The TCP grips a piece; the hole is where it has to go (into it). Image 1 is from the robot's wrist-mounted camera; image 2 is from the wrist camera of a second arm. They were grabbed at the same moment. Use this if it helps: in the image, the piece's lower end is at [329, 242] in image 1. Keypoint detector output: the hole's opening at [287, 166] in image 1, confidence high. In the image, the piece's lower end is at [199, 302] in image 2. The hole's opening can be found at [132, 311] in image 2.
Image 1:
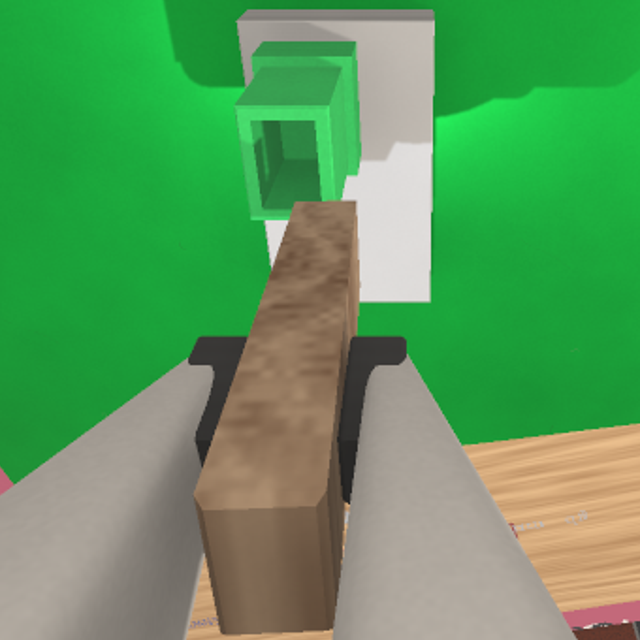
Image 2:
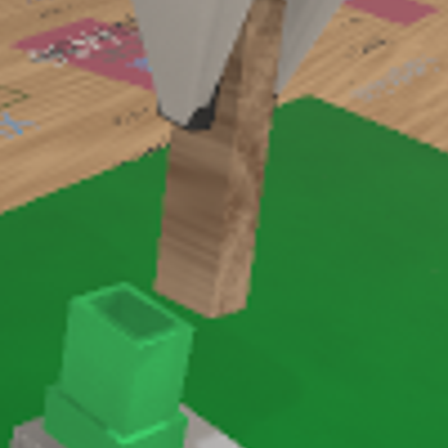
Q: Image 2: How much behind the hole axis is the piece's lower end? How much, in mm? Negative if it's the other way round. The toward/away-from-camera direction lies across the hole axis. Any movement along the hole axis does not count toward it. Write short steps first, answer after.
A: Image 2: tip at [199, 302], hole at [132, 311]
Image 1: tip at [329, 242], hole at [287, 166]
Let g be the gap along the axis, d the offset away from image 2's camera, and s the offset to the right in image 2
s ≈ 13.9 mm
In image 2 it looks 4.5 mm out along the axis: 0.87 g + 0.5 d - 0.01 s = 4.5
In image 1 it looks 9.9 mm out along the axis: 0.45 g - 0.82 d + 0.35 s = 9.9
Solving: g = 6.7 mm, d = -2.4 mm
So: -2.4
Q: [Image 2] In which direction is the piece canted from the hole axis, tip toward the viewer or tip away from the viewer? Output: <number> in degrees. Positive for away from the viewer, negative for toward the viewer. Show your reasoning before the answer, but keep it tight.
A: If it were straight, the piece would be seen about 61° from end-on
It's seen about 67° from end-on
Its back end leans 67 - 61 = 6° away from the viewer, so its tip points toward the viewer
So: -6
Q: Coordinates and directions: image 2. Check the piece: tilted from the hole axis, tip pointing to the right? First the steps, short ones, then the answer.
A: Tip at [199, 302]
50 mm back along its center line: [226, 76]
If it were straight, that would be at [240, 86]
The difference has a component of 15.1 px to the left
At about 5.11 px/mm, that's 15.1 / 5.11 = 3.0 mm
Its back end leans asin(3.0 / 50) = 3° that way, so its tip points to the right
So: Yes
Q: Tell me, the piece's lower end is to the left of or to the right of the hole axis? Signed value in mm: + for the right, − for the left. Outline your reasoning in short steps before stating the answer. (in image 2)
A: Tip at [199, 302], hole at [132, 311]
Gap along the axis ≈ 6.7 mm
Pushed straight in, it lands at [194, 328]
Its miss has a component of 63.8 px to the right
Scale that way ≈ 4.6 px/mm
Offset = 63.8 / 4.6 = 13.9 mm
So: 13.9
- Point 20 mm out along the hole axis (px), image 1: [265, 221]
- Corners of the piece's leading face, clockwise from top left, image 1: [300, 204], [352, 203], [355, 279], [307, 280]
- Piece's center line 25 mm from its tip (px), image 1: [316, 313]
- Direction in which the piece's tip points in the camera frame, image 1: [-0.05, -0.42, 0.91]
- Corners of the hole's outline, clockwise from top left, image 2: [87, 300], [124, 288], [178, 323], [140, 337]
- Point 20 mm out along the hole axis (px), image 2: [145, 231]
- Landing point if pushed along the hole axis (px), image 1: [333, 224]
